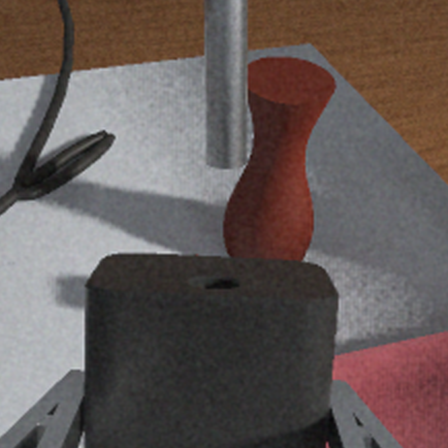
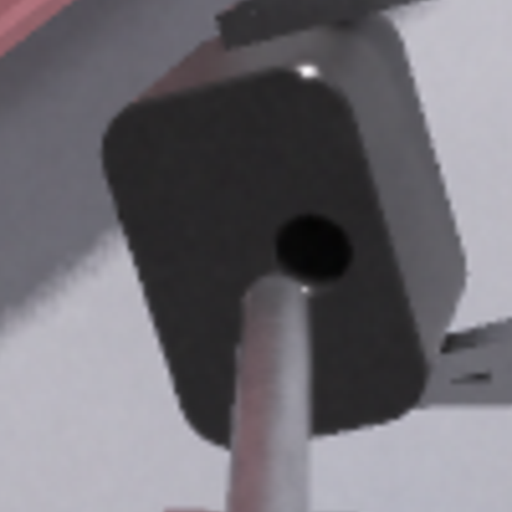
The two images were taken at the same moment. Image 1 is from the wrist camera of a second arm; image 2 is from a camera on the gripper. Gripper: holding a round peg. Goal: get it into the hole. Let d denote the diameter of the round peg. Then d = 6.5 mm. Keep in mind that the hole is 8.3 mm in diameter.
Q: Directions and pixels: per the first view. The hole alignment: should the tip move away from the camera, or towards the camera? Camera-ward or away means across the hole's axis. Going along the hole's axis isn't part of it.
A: away
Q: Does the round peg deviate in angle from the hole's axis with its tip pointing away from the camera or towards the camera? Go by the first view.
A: away
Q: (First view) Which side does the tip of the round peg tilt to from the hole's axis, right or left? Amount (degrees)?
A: right, 3°
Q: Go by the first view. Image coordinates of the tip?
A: [226, 162]
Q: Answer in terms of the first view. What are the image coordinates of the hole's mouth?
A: [214, 282]
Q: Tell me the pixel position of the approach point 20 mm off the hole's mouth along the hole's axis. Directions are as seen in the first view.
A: [220, 161]
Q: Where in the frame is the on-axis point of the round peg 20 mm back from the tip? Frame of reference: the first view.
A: [225, 33]
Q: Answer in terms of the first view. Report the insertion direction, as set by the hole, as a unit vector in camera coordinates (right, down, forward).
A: [-0.06, 0.97, 0.23]
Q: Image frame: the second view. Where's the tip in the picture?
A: [276, 305]
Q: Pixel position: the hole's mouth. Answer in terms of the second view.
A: [311, 253]
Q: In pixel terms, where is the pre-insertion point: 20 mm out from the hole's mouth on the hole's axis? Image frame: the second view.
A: [270, 317]
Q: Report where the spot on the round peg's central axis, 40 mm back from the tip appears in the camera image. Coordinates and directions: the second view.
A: [269, 477]
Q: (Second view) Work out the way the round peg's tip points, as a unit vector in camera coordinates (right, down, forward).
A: [-0.03, -0.26, 0.96]
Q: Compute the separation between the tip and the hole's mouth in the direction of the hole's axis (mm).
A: 20.0 mm
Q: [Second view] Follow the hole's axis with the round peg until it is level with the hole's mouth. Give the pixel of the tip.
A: [316, 243]
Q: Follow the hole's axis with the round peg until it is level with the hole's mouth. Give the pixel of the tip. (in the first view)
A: [220, 283]
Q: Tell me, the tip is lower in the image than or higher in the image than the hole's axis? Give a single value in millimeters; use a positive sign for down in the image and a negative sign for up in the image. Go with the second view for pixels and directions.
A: -1.2
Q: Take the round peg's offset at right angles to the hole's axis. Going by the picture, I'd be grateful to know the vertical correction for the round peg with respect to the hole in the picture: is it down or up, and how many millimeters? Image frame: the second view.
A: Down, 1.2 mm
